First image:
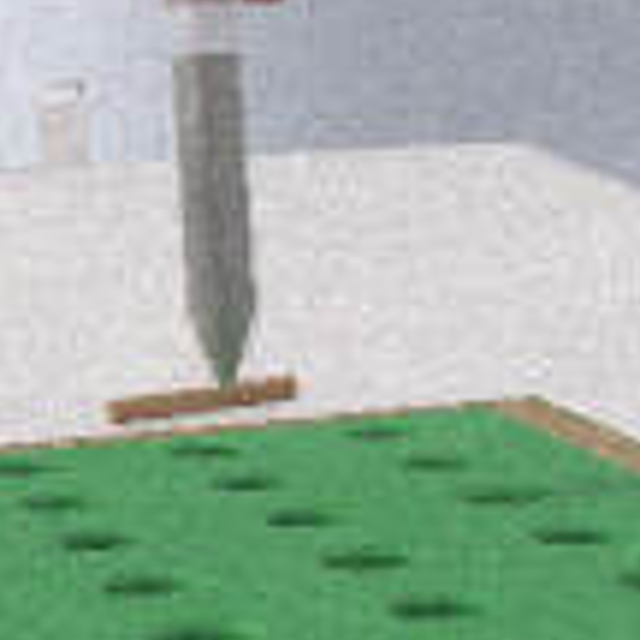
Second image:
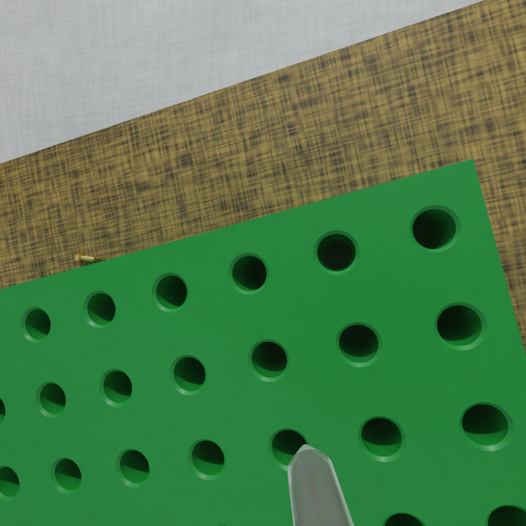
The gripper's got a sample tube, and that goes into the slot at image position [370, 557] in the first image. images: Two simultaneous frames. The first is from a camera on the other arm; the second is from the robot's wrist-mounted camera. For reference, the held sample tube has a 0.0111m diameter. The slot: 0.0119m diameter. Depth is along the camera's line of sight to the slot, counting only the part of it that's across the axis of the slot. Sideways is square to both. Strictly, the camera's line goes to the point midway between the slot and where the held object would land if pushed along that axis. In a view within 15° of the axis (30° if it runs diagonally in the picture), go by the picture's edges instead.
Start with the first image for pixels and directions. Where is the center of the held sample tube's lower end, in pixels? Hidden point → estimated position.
(226, 387)

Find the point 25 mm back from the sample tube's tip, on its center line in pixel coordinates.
(215, 208)

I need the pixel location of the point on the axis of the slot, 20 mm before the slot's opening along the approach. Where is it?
(363, 402)

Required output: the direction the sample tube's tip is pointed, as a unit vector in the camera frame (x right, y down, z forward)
[0.07, 1.00, -0.04]

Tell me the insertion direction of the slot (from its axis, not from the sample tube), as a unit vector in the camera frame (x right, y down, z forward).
[0.04, 0.98, 0.18]

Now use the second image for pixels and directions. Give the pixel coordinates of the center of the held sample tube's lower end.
(305, 449)

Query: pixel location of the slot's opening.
(206, 459)

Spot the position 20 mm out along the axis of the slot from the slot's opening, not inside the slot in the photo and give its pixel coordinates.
(179, 499)

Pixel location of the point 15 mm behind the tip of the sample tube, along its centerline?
(314, 486)

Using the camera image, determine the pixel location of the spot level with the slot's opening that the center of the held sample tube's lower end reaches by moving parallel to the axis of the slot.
(311, 419)

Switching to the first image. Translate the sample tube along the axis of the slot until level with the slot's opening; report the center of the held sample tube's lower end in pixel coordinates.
(233, 510)

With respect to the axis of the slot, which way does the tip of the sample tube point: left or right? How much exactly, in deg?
0.6° right

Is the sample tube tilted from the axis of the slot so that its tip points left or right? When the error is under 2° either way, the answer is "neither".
neither

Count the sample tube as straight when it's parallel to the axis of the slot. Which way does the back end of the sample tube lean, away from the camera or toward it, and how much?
Away from the camera, 12.8 degrees.

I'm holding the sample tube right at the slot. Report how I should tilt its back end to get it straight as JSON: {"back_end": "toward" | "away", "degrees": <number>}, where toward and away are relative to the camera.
{"back_end": "toward", "degrees": 12.8}

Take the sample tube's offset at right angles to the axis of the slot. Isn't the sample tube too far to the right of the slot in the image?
No

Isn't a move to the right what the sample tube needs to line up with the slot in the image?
Yes

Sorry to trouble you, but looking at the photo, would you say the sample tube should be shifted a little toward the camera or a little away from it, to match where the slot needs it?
toward

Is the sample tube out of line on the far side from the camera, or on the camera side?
On the far side from the camera, 34.7 mm.
